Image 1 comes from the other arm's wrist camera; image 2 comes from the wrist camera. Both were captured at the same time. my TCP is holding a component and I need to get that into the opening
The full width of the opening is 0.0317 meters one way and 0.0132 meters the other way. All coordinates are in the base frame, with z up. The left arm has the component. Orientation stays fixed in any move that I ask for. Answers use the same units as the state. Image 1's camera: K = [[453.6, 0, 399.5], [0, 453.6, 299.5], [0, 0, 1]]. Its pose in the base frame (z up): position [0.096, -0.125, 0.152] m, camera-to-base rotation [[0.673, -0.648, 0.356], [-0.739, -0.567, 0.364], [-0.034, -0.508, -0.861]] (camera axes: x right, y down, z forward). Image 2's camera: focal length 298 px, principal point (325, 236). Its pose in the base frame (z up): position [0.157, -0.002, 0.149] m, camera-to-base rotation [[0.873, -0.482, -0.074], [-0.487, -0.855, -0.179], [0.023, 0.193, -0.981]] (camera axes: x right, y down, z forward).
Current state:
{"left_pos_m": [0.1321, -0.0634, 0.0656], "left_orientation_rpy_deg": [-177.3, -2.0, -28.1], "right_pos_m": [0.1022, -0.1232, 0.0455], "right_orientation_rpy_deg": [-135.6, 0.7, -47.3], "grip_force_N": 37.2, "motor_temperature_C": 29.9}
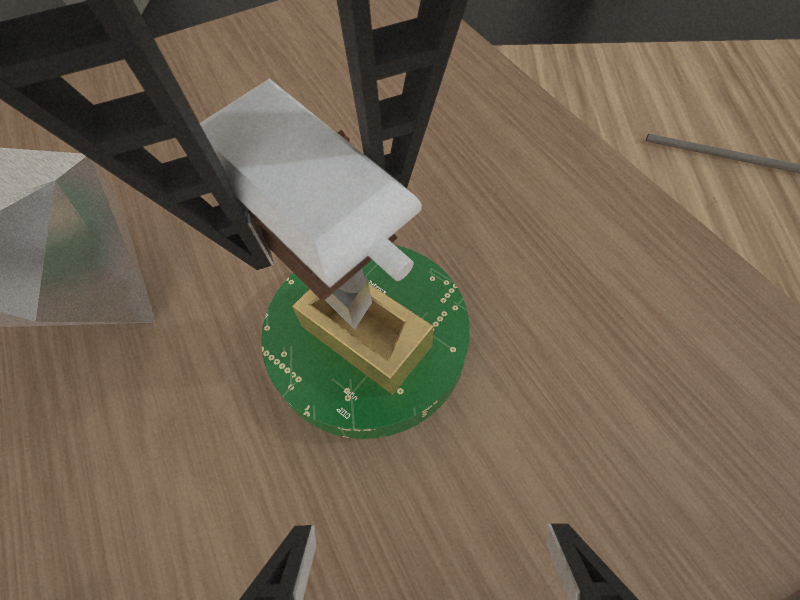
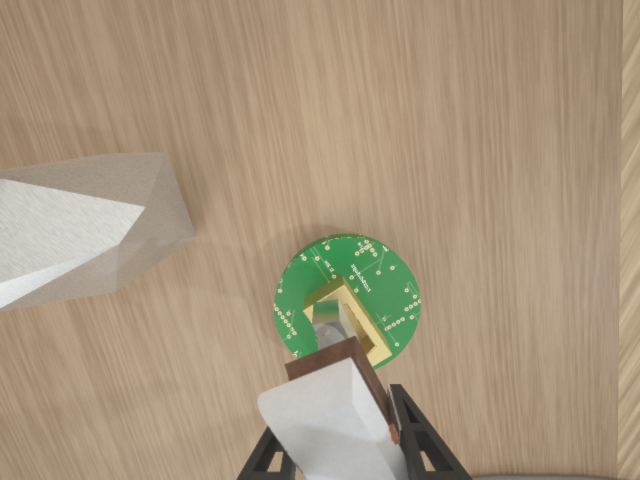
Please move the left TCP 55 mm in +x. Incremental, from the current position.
[0.0550, 0.0000, 0.0000]
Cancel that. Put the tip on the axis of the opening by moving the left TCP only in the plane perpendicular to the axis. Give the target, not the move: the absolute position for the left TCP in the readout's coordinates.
[0.1326, -0.0727, 0.0656]
